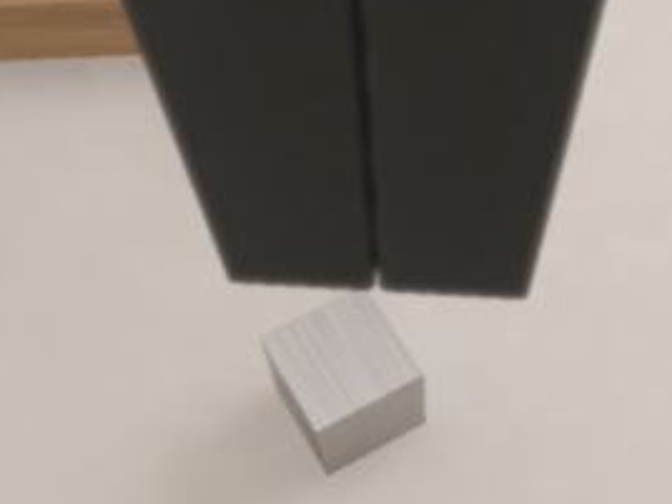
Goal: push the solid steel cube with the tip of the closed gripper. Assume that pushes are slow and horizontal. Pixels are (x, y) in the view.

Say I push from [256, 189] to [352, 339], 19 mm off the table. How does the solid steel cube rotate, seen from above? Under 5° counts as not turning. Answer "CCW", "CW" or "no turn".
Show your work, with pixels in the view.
In the view, it goes mostly down.
The center of mass is at [345, 381]. Projected to the push's height, it's at [343, 369].
The push's line passes right of the center of mass.
Pushing down, right of the center of mass, turns it clockwise.
Answer: CW
